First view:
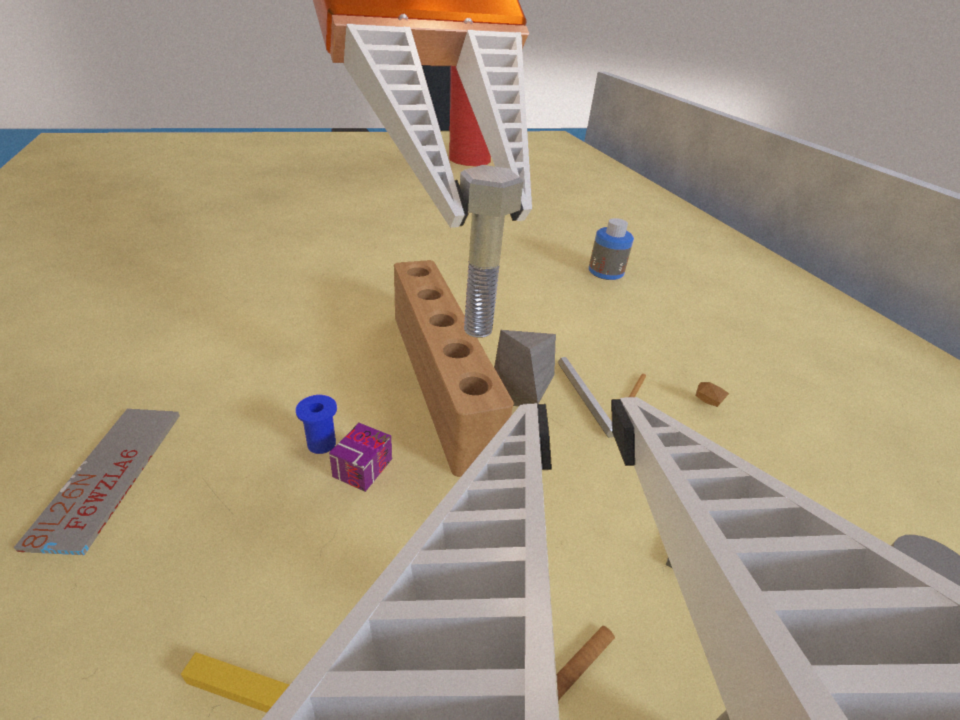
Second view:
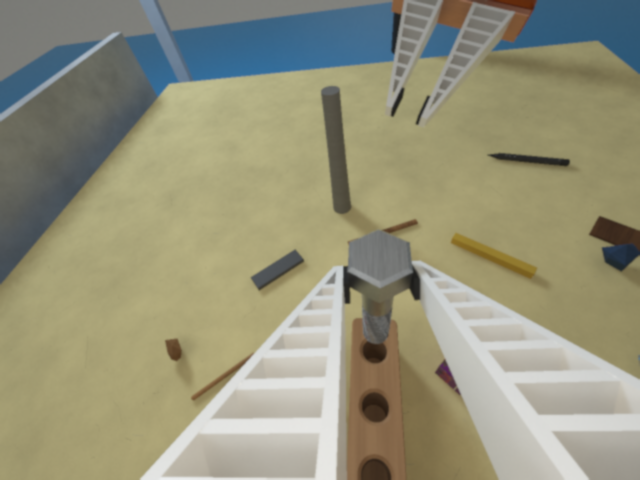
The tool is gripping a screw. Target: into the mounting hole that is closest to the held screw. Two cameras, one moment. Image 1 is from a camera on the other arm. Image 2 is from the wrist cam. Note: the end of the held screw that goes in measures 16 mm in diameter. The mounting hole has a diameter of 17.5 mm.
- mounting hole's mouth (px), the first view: (474, 383)
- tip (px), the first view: (478, 330)
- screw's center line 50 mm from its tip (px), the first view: (485, 244)
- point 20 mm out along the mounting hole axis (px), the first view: (476, 355)
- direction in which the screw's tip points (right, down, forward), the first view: [-0.08, 0.80, 0.60]
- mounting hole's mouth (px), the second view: (374, 350)
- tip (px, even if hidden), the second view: (375, 331)
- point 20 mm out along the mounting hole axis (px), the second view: (375, 340)
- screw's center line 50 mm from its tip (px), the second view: (377, 293)
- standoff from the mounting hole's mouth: 36.8 mm
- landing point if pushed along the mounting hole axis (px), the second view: (375, 350)
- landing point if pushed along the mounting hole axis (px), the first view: (473, 382)
